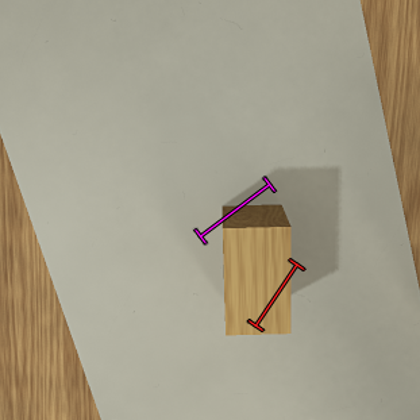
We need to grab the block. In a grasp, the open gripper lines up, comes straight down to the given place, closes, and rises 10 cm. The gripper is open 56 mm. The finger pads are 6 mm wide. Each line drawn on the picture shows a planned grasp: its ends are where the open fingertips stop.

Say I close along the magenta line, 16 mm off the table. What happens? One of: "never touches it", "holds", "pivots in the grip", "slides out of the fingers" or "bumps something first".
slides out of the fingers
